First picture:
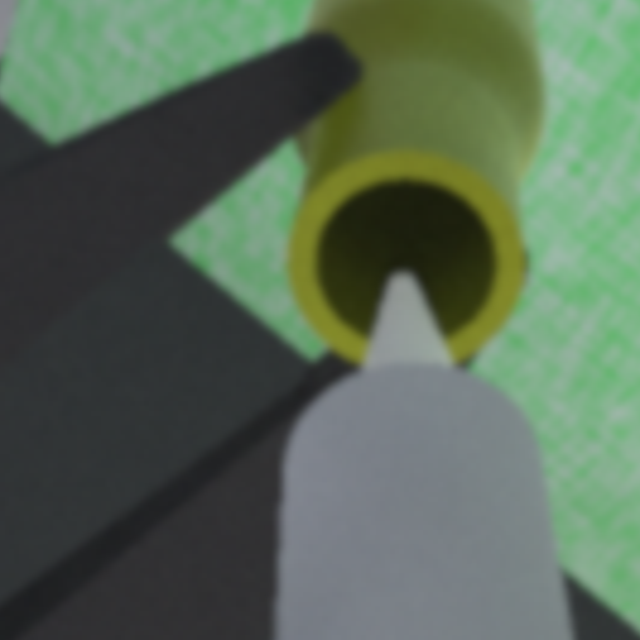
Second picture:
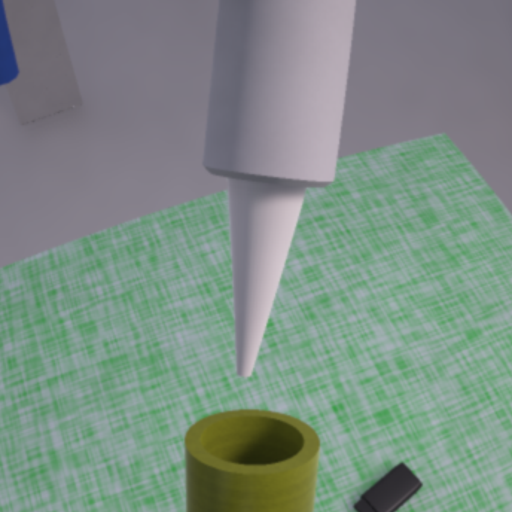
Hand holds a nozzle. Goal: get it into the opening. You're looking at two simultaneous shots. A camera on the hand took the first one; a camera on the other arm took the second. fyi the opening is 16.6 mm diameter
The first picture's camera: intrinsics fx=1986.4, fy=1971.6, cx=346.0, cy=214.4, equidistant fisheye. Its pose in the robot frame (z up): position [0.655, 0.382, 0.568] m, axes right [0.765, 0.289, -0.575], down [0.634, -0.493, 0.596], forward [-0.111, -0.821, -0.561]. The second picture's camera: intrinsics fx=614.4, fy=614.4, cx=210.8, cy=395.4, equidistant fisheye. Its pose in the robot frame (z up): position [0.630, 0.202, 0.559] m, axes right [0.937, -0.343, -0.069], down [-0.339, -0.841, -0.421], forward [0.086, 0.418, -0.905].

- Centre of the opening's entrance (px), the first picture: (405, 264)
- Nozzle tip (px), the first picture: (402, 285)
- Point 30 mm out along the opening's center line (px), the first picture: (395, 403)
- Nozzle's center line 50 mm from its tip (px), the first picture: (422, 632)
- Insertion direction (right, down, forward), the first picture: [0.05, -0.33, 0.94]
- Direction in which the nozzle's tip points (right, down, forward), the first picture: [0.00, -0.41, 0.91]
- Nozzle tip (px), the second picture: (243, 373)
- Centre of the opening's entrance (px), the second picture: (252, 438)
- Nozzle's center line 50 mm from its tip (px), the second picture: (283, 38)
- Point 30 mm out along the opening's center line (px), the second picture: (257, 250)
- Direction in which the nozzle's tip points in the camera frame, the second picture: [-0.10, 0.90, 0.42]
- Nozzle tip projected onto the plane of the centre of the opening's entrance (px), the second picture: (242, 434)
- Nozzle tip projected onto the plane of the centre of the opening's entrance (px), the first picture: (405, 243)

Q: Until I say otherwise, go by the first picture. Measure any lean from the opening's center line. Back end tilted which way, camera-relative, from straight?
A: Away from the camera.

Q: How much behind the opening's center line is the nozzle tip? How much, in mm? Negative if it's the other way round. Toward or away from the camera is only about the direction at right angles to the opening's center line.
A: -2.0

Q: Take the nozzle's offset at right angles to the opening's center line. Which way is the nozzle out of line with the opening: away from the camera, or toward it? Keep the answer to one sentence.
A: It is out of line toward the camera.

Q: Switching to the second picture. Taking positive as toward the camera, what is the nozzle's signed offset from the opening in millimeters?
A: -1.2 mm

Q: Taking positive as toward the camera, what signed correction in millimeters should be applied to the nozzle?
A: +1.2 mm
